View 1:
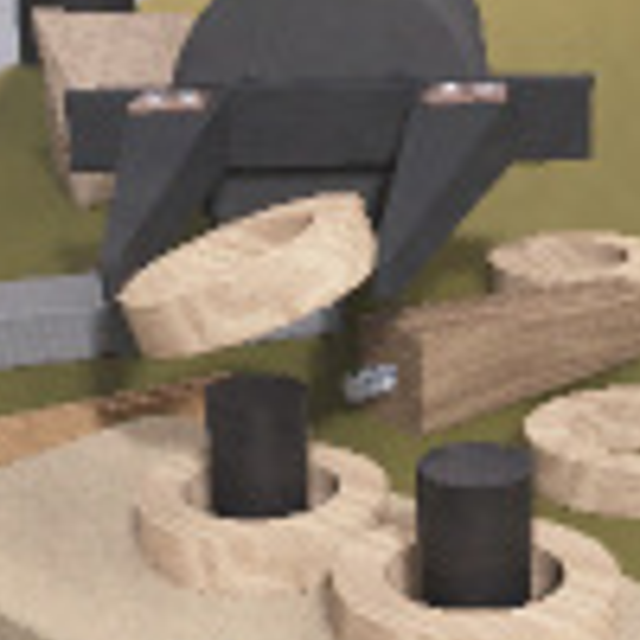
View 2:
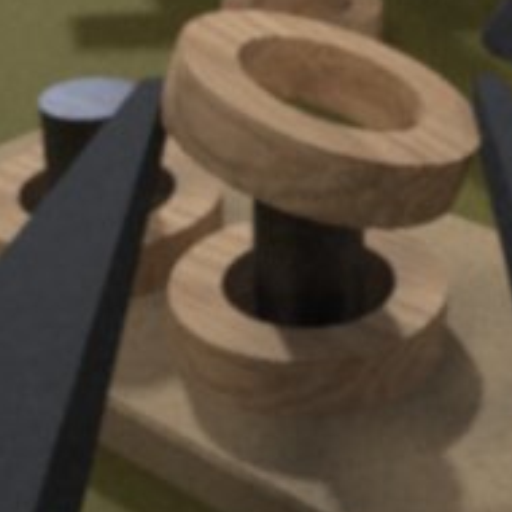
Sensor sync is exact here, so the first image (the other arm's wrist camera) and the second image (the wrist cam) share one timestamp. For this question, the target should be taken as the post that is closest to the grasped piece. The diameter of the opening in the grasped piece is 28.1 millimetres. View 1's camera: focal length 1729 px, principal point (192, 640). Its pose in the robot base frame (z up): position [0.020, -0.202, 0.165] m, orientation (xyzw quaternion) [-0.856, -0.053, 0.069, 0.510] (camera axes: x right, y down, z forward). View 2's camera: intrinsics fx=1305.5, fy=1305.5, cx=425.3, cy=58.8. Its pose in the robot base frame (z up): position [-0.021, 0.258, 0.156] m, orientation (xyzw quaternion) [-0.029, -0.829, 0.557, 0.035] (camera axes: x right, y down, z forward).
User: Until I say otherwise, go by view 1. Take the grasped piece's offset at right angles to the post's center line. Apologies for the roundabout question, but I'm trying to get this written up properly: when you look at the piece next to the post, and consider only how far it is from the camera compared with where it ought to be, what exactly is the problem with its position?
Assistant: It's too far from the camera

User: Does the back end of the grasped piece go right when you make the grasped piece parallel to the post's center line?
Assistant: Yes

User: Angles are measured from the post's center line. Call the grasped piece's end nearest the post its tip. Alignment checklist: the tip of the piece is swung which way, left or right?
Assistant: right

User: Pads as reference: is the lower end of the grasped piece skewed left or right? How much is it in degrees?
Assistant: Right, 18 deg

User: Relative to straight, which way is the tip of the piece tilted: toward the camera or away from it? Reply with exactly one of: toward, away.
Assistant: toward

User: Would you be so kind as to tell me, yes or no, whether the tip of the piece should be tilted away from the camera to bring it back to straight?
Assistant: Yes
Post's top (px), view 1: (255, 390)
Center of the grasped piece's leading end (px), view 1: (258, 302)
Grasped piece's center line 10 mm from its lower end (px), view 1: (238, 248)
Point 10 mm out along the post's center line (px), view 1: (252, 334)
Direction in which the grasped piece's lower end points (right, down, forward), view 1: [0.37, 0.85, 0.39]
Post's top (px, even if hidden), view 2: (308, 178)
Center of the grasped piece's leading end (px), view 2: (311, 143)
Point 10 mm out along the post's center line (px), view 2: (308, 120)
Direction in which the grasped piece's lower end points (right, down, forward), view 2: [-0.34, 0.88, 0.33]
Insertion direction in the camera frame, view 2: [-0.03, 0.93, 0.38]
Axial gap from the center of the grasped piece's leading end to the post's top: 11.8 mm
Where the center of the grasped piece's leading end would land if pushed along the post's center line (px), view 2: (312, 216)
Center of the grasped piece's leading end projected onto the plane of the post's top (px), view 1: (261, 367)
